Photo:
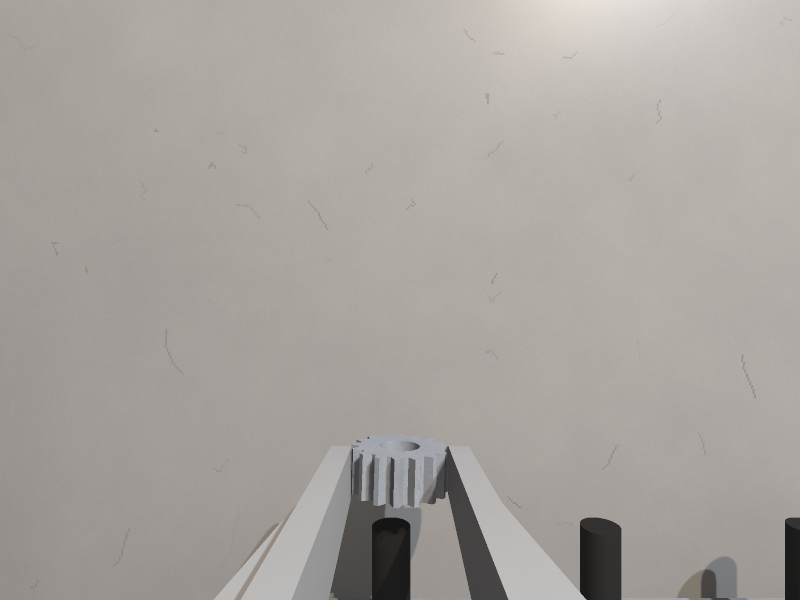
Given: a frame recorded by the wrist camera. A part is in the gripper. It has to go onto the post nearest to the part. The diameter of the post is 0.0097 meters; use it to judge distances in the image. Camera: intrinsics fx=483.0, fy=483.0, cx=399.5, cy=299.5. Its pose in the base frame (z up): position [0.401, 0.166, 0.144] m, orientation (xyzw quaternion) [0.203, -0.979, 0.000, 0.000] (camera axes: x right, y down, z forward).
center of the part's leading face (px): (398, 488)
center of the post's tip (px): (391, 526)
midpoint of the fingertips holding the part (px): (399, 463)
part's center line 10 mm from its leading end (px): (399, 448)
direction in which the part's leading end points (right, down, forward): [-0.03, 1.00, -0.03]
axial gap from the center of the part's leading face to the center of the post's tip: 10 mm
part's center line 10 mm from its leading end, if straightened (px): (398, 448)
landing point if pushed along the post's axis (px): (398, 529)
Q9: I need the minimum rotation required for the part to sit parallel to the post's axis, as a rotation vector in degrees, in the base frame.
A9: [-2, -1, 2]
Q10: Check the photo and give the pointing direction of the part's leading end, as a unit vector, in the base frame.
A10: [-0.37, 0.93, 0.03]
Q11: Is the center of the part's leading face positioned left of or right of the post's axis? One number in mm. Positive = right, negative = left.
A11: 2
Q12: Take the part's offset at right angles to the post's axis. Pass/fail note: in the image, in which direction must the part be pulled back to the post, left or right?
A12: Left
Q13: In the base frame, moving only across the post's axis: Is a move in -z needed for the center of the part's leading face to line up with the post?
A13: yes
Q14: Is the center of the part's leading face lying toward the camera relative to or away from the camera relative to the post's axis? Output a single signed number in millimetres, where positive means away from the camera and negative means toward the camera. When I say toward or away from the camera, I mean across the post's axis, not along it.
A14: -2
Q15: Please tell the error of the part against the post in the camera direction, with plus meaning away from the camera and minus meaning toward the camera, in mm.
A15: -2 mm
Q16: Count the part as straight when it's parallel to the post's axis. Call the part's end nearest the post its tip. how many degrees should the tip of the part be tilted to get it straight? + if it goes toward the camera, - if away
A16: -2°
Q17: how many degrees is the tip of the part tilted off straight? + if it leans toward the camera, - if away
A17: +2°
